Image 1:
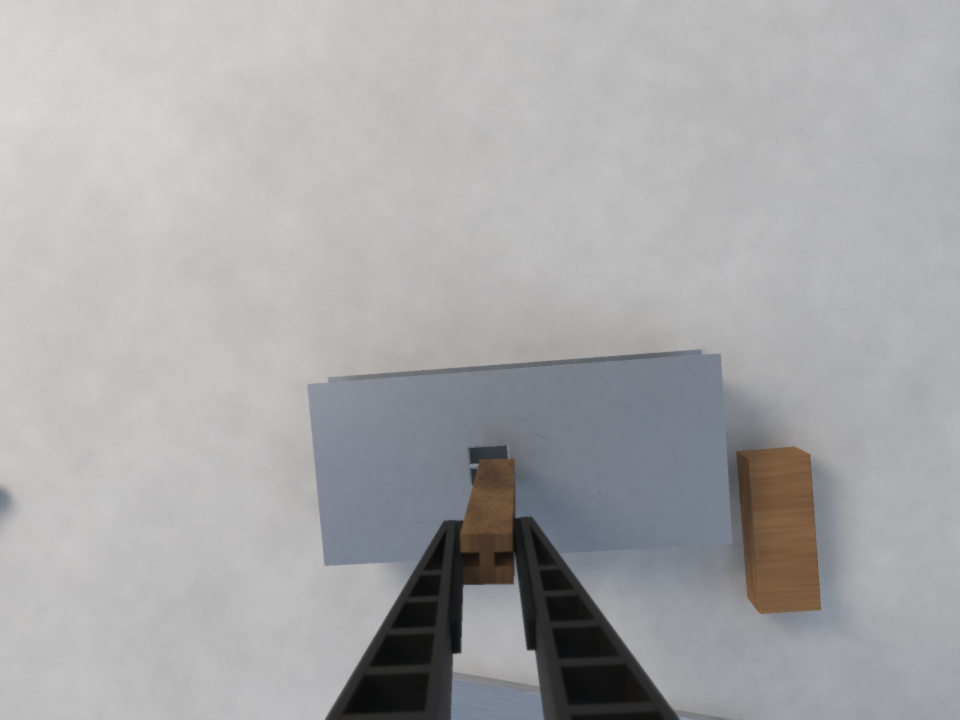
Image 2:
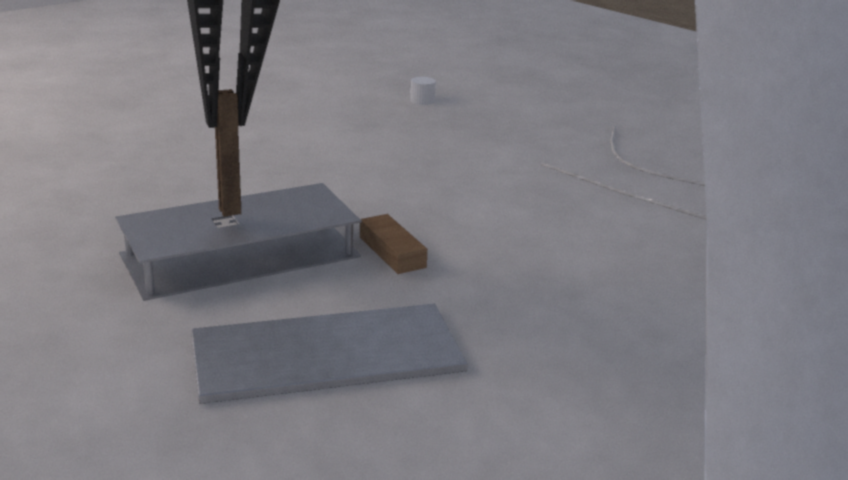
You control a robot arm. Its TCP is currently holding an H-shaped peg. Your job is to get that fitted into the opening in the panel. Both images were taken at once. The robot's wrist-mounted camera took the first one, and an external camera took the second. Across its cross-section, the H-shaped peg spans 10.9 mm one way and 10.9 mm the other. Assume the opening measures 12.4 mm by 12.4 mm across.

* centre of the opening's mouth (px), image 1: [489, 466]
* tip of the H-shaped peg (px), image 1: [497, 476]
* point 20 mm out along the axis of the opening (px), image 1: [485, 481]
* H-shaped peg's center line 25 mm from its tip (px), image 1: [495, 497]
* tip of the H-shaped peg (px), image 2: [230, 211]
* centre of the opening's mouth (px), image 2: [225, 221]
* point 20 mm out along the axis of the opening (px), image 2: [223, 190]
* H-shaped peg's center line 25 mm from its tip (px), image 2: [228, 172]
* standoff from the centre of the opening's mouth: 6 mm
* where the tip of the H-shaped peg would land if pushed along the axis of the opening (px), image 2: [230, 221]
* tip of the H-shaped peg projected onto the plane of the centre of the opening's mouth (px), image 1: [498, 471]
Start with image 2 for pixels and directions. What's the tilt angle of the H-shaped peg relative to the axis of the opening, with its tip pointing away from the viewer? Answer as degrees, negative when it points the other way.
0
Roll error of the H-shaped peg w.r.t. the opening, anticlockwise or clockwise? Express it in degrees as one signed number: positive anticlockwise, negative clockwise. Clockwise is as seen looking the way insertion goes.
-2
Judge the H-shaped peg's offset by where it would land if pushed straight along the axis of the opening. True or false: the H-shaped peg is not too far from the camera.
True
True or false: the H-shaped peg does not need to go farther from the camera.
False
